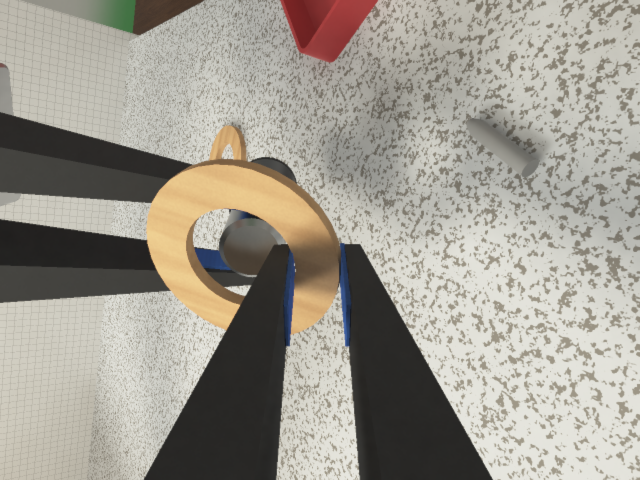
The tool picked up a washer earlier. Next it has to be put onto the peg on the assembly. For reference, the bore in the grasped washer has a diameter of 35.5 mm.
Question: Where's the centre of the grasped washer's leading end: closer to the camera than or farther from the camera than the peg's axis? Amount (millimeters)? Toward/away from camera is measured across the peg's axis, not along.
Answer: 9.0 mm closer
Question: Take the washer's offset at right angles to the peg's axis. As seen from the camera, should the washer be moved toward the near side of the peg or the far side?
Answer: far
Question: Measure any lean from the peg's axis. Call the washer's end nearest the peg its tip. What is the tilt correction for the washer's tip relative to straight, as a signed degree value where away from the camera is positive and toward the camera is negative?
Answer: +10°
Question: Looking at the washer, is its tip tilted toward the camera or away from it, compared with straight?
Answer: toward
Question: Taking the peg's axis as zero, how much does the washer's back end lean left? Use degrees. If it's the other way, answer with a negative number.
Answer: 13
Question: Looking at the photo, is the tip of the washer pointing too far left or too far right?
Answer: It's pointing too far right.
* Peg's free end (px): (251, 251)
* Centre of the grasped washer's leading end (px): (245, 252)
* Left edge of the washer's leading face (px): (155, 216)
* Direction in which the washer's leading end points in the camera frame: [0.24, -0.51, 0.83]
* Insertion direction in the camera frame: [-0.02, -0.43, 0.90]
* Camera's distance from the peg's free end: 16.8 cm
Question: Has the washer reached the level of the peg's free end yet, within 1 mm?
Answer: No
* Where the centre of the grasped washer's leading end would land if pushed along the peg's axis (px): (251, 227)
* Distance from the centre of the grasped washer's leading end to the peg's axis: 9.2 mm
